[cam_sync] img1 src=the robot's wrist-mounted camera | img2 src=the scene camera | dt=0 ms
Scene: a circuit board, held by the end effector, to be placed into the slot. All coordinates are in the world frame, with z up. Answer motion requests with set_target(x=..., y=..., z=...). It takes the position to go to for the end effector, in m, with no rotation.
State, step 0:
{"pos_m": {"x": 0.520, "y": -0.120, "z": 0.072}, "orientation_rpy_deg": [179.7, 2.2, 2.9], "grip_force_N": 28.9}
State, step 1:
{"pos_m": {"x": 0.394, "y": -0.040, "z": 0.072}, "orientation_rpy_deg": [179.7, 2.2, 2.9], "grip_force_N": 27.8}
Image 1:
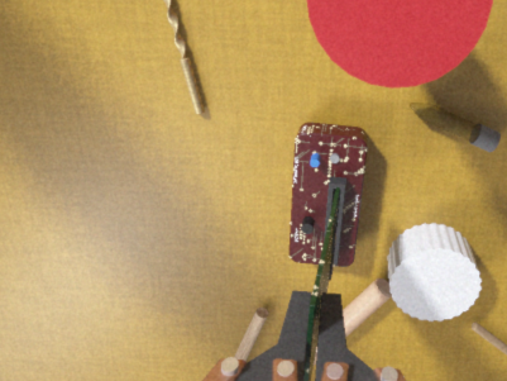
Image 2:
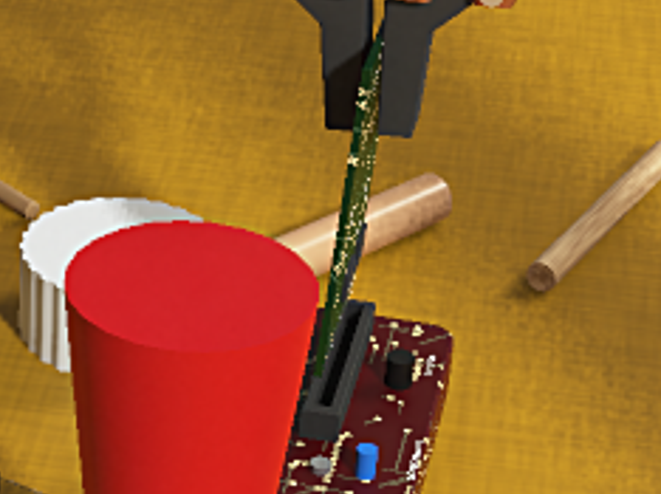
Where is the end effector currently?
{"x": 0.394, "y": -0.040, "z": 0.072}

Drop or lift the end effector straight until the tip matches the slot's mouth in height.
set_target(x=0.394, y=-0.040, z=0.061)
